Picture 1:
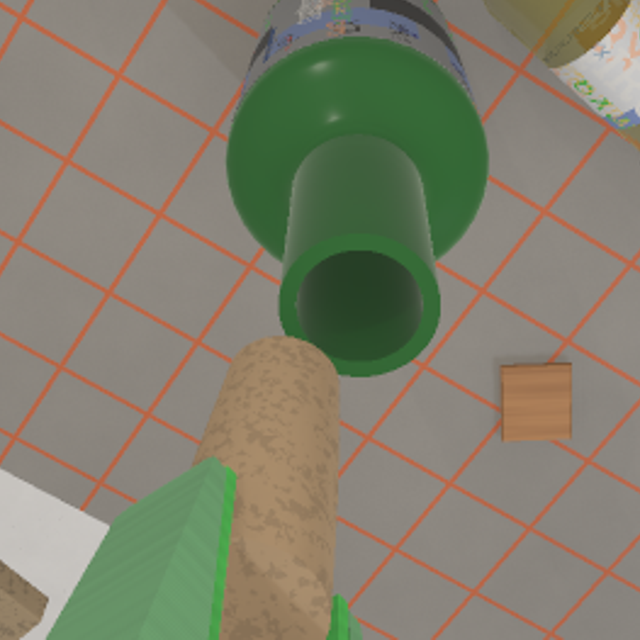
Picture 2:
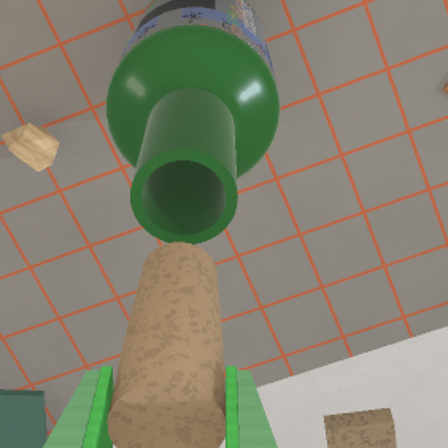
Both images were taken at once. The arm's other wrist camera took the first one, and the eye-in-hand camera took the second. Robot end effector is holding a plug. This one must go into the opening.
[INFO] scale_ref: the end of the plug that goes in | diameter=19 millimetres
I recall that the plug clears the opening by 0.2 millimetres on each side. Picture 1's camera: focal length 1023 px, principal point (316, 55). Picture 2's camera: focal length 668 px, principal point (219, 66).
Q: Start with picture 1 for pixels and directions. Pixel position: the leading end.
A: (283, 384)

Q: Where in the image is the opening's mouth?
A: (359, 307)

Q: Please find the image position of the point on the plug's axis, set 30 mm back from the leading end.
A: (252, 545)

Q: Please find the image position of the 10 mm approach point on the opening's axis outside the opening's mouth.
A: (360, 344)

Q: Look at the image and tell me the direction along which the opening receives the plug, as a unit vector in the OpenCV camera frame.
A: [0.03, -0.30, 0.95]

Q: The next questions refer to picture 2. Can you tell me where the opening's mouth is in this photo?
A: (183, 198)

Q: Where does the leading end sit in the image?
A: (179, 272)

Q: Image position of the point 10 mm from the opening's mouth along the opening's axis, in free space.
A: (181, 221)

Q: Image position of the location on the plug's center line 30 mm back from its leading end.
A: (170, 383)

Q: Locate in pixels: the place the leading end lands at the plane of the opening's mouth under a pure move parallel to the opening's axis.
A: (182, 247)

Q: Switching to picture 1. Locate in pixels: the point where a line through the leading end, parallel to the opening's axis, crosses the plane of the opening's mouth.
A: (287, 346)

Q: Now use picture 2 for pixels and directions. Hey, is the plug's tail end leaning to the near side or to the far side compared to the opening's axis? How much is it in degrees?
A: far side, 4°

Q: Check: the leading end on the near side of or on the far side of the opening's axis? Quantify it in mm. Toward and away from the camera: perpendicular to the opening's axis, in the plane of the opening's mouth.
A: far side, 13.2 mm

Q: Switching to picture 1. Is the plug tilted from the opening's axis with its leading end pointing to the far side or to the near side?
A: near side

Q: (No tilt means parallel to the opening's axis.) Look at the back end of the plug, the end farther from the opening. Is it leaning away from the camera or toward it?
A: Away

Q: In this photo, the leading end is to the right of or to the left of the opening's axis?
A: left

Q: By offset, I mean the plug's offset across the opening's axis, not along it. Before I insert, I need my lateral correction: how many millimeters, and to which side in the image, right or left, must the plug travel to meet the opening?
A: 10.8 mm, right
